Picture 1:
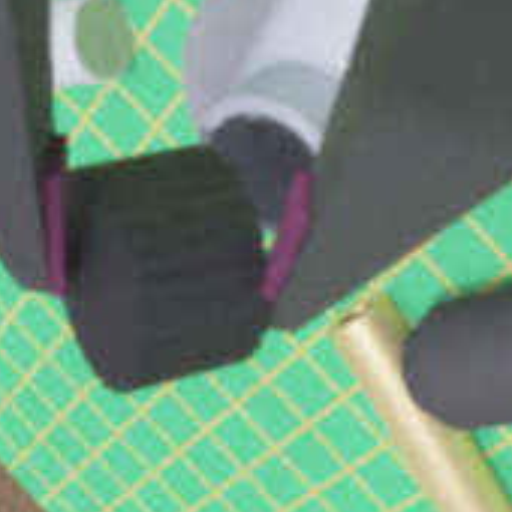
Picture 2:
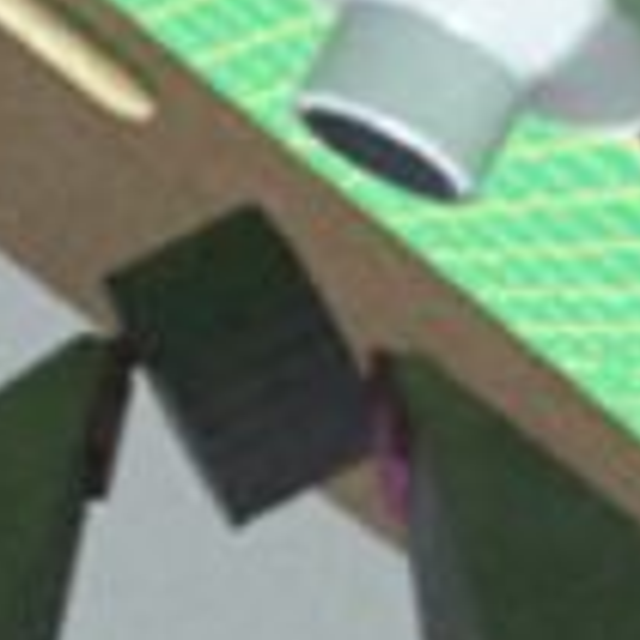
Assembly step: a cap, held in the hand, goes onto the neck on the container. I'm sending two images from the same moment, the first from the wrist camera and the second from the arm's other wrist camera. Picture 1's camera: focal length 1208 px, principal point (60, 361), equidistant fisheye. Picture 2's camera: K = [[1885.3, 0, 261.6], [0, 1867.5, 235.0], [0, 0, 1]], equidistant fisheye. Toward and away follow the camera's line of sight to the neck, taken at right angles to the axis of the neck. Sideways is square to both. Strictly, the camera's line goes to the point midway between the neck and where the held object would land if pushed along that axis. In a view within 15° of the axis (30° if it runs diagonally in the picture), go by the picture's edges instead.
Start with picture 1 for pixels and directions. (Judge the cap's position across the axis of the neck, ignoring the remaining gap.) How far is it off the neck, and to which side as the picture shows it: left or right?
2.6 mm to the right
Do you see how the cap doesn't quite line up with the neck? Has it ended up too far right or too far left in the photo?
It's ended up too far right.
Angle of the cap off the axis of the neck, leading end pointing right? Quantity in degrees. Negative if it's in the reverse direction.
30
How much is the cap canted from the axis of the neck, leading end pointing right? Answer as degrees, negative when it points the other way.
30
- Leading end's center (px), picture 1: (214, 254)
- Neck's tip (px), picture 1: (265, 169)
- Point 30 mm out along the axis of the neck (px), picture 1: (140, 300)
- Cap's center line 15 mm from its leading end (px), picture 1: (98, 280)
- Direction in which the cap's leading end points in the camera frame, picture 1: [0.93, -0.23, 0.30]
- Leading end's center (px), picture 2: (315, 326)
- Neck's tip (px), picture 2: (379, 154)
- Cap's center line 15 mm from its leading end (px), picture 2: (172, 401)
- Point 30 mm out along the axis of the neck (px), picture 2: (226, 429)
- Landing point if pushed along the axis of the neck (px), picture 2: (403, 168)
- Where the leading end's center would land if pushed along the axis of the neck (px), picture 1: (281, 181)
